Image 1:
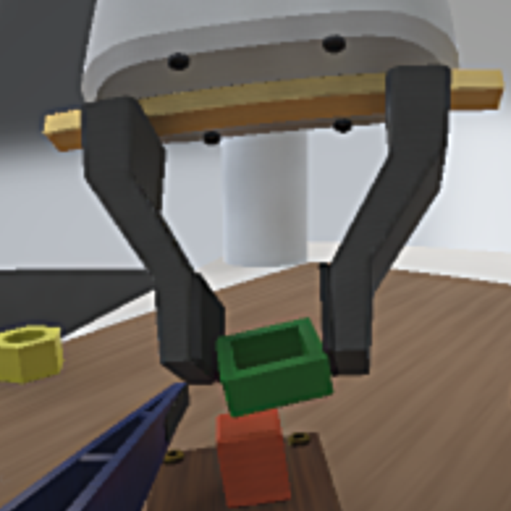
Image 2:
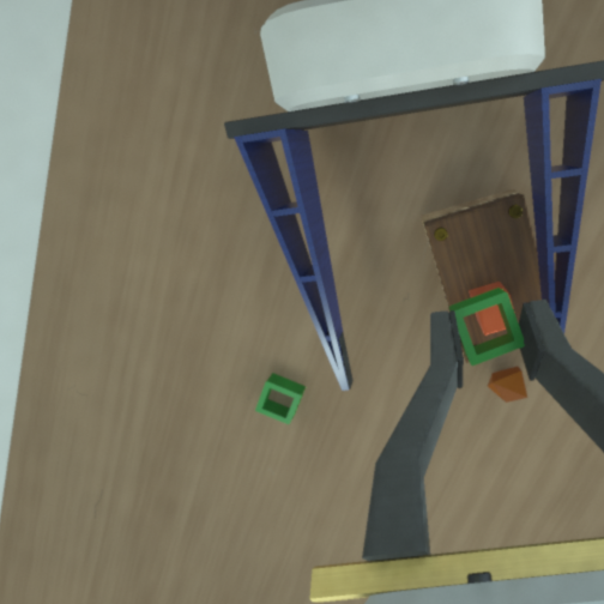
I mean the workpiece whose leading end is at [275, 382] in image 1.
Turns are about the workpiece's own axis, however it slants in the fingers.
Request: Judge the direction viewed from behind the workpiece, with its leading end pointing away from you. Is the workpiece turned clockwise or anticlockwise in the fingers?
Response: anticlockwise
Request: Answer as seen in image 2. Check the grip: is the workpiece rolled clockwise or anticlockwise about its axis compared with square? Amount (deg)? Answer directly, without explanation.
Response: 13° anticlockwise
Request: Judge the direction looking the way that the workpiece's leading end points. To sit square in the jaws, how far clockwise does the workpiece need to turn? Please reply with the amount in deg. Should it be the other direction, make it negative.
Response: +13
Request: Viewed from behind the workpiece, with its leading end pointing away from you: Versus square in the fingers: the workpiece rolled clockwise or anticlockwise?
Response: anticlockwise
